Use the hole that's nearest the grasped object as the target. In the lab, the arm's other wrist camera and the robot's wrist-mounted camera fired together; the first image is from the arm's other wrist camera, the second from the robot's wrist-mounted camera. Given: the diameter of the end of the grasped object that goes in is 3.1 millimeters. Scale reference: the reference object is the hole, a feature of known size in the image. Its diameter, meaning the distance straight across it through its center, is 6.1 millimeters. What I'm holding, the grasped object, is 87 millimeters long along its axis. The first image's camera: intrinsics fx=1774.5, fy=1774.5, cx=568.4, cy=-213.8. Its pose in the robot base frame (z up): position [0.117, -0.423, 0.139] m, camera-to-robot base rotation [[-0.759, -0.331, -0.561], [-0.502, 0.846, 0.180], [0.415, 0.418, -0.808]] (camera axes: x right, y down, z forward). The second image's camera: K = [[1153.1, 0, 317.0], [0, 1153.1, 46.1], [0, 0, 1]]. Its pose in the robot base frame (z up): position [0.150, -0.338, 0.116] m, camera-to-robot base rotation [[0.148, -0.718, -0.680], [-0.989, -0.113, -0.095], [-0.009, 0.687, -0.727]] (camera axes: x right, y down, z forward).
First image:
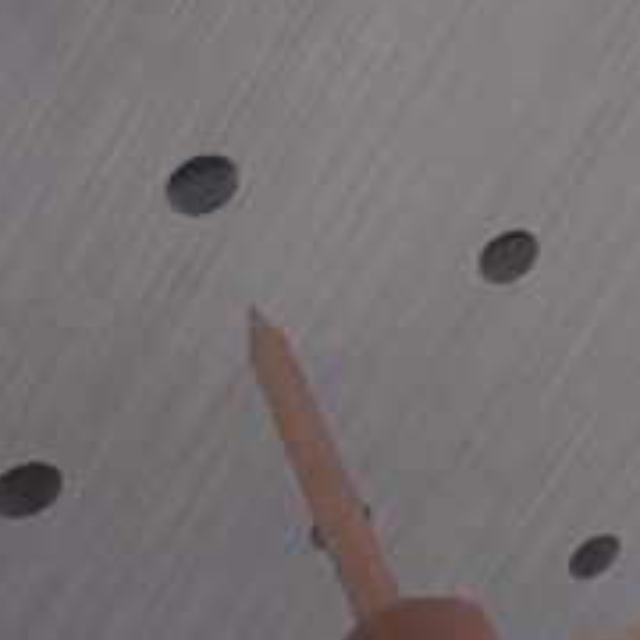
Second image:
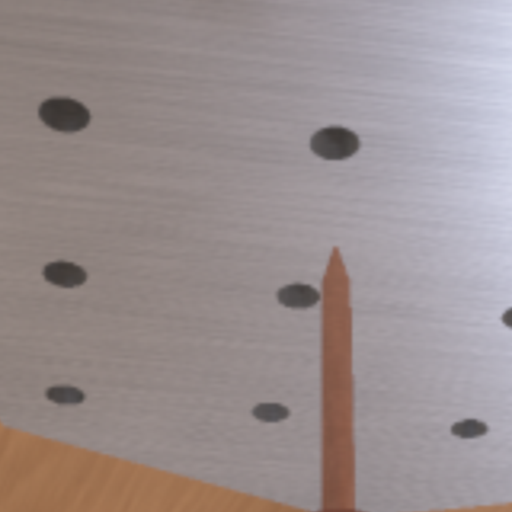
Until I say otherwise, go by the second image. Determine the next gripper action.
It's lined up and straight, so slide it straight in.
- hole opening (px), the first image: (202, 185)
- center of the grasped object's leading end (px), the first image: (251, 309)
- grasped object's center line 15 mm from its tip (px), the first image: (313, 453)
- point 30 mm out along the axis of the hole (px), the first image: (312, 452)
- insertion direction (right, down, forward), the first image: [-0.42, -0.42, 0.81]
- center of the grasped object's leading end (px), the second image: (335, 247)
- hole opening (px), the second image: (334, 143)
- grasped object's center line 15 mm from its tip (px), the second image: (337, 369)
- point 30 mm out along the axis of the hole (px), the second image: (335, 366)
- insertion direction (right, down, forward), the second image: [0.01, -0.69, 0.73]
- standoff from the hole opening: 15.4 mm
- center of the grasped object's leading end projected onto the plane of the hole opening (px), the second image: (335, 142)
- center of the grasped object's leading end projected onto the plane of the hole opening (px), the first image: (200, 184)
